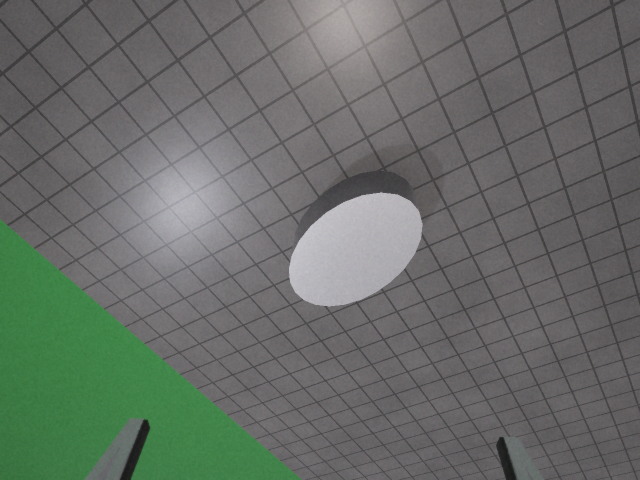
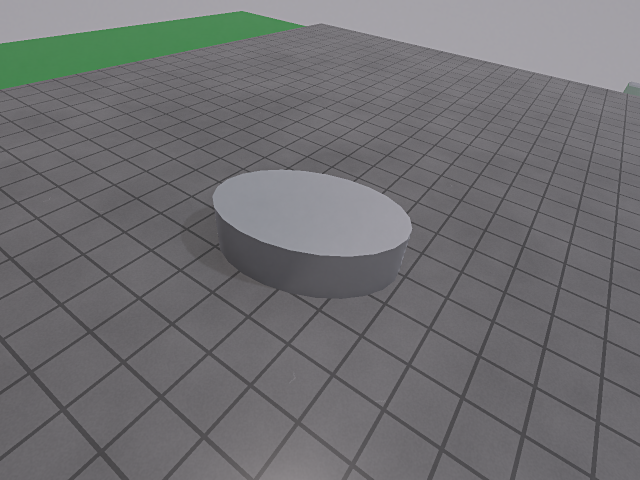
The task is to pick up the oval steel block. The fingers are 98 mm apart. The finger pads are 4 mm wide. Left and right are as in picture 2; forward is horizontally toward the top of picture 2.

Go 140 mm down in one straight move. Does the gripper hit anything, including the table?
No
